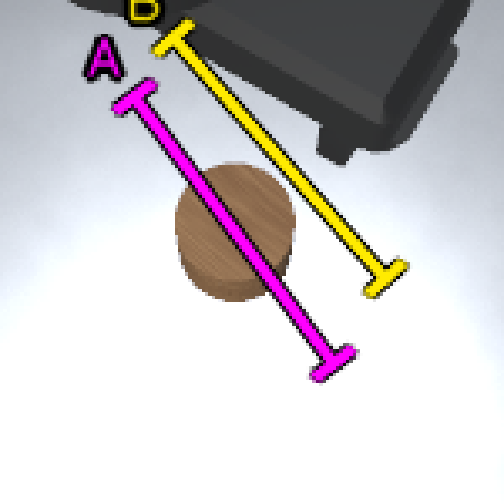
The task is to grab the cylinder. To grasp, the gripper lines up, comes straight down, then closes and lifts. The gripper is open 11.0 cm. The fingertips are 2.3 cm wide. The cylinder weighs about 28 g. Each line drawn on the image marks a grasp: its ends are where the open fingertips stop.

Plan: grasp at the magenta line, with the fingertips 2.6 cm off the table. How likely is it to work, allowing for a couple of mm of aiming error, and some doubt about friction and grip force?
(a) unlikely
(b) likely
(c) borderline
b
